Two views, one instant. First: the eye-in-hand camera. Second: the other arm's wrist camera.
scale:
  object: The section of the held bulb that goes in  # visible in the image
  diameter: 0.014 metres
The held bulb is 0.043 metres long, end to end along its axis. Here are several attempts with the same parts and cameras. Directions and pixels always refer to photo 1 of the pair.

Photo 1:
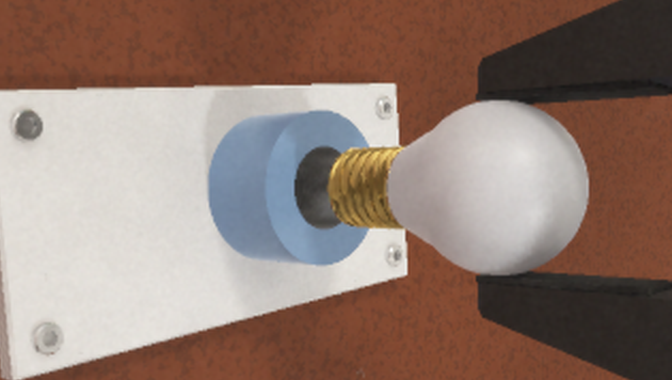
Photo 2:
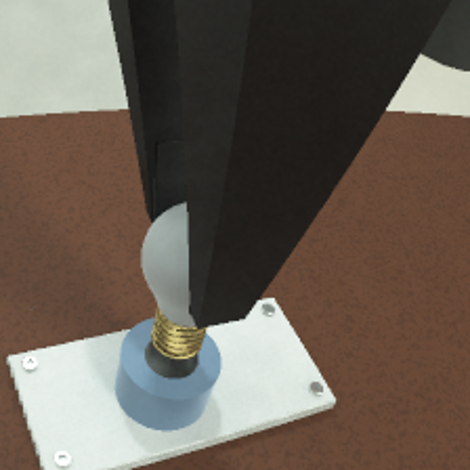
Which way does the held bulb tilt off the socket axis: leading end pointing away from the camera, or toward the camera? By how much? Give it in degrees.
0.0 degrees
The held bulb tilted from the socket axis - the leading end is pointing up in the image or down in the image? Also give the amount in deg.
0.0 degrees
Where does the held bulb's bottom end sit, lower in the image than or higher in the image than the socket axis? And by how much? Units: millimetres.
0.0 mm
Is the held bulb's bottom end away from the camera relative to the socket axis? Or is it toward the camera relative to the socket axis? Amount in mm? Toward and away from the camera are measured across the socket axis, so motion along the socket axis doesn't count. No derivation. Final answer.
0.0 mm
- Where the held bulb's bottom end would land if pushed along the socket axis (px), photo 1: (325, 187)

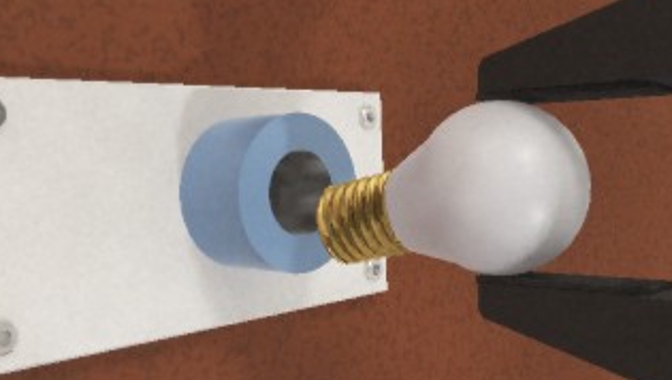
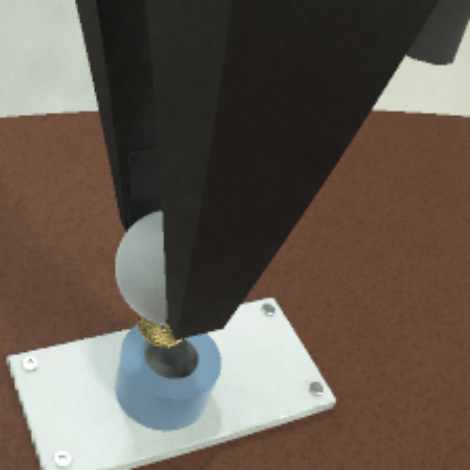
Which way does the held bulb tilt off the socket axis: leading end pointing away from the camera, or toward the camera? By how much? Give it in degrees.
Toward, 8.8 degrees
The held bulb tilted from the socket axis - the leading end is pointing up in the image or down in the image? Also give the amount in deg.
Down, 12.5 degrees
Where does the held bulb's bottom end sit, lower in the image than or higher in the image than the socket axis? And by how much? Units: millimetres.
Lower, 5.4 mm
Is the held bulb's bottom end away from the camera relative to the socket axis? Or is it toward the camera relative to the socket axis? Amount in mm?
Away, 2.0 mm
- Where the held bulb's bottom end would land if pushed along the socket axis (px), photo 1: (309, 224)

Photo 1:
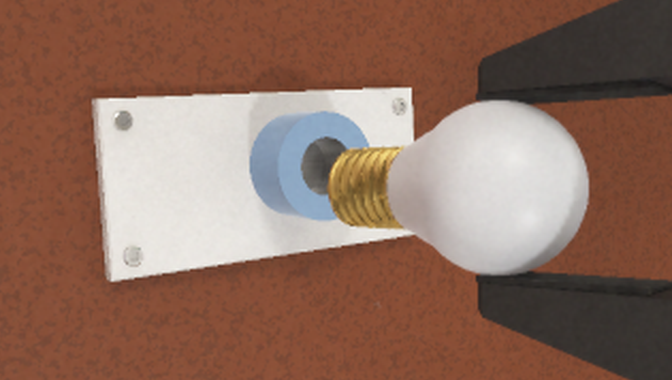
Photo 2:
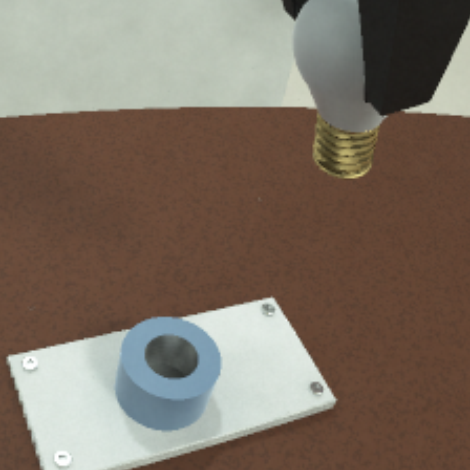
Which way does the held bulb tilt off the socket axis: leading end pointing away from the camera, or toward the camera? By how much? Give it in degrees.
Toward, 13.2 degrees
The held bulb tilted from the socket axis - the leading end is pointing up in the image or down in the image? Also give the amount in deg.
Down, 3.7 degrees
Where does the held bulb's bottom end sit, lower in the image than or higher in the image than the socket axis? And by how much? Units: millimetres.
Lower, 4.0 mm
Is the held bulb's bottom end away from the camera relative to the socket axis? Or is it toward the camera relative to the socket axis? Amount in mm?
Toward, 31.3 mm
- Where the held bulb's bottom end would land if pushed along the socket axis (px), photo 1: (211, 174)

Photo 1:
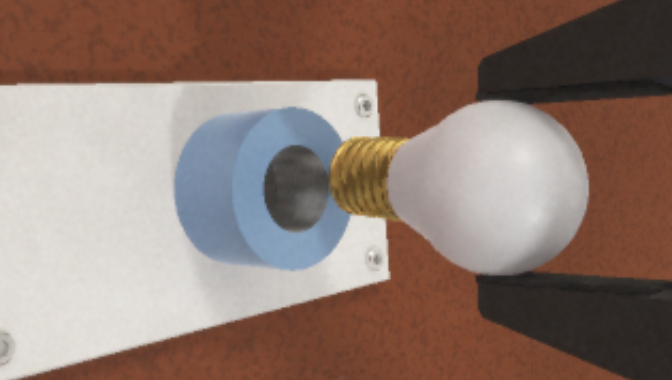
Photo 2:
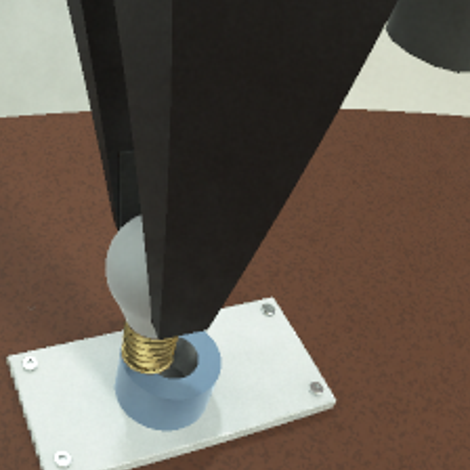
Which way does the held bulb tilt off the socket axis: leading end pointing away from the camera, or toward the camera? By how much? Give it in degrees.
Away, 0.5 degrees
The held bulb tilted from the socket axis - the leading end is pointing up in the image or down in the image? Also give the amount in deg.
Up, 4.1 degrees
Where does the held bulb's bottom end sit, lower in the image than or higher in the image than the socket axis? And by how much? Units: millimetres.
Higher, 2.2 mm
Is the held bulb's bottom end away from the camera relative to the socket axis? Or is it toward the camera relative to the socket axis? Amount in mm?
Away, 8.6 mm
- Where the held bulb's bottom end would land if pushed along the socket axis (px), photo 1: (333, 175)

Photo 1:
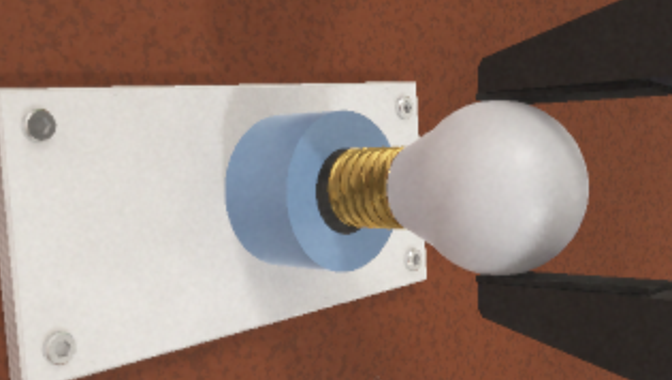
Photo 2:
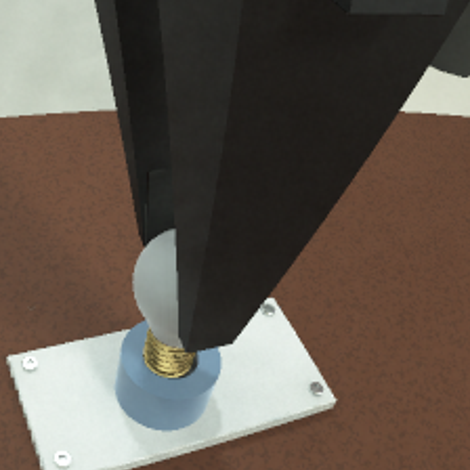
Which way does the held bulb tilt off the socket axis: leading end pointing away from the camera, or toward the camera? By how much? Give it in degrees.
0.0 degrees
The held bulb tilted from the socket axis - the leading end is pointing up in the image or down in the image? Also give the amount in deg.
Down, 0.6 degrees
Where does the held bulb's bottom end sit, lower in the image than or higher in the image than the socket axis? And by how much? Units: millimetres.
Higher, 0.6 mm
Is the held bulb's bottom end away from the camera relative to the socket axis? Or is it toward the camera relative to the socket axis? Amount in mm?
Away, 1.5 mm
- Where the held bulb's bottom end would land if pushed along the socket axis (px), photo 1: (353, 187)
